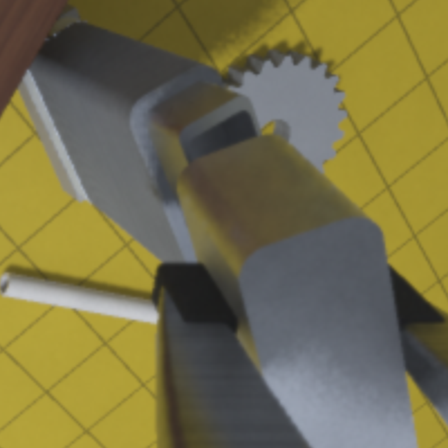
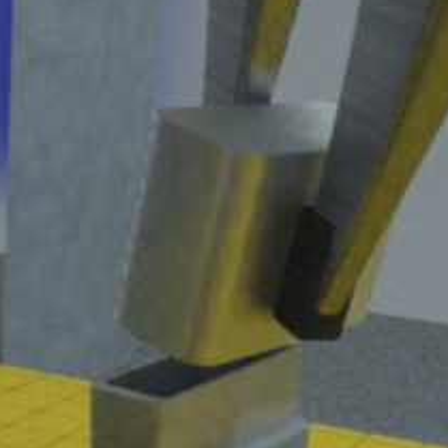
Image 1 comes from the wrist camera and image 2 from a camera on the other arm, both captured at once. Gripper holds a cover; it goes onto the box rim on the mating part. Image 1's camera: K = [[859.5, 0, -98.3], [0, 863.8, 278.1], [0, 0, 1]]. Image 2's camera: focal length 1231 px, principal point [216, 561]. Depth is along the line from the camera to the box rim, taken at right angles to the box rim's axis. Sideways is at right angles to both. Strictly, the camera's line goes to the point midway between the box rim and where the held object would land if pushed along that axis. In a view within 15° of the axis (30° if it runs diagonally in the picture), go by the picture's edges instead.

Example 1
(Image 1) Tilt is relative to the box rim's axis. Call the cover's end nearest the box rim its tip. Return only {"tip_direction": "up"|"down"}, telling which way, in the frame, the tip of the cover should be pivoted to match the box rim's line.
{"tip_direction": "down"}

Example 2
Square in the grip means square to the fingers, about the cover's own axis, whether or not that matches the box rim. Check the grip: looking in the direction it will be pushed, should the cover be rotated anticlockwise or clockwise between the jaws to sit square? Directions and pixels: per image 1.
It should be rotated clockwise between the jaws.

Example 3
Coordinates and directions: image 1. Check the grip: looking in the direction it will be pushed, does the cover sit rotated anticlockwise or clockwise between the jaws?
It sits rotated anticlockwise between the jaws.

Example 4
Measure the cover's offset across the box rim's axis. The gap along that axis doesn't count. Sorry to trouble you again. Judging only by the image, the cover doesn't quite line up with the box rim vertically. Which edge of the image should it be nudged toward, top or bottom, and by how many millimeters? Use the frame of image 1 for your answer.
Top, 6.7 mm

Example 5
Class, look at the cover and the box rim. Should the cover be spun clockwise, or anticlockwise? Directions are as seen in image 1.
anticlockwise

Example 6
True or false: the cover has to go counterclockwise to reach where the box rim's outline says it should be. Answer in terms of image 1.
True.

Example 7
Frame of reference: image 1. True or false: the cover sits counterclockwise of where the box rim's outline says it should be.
False.

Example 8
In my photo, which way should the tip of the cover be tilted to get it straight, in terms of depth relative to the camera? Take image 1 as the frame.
Toward the camera

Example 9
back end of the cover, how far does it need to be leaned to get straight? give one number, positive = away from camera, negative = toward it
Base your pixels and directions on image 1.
+6°
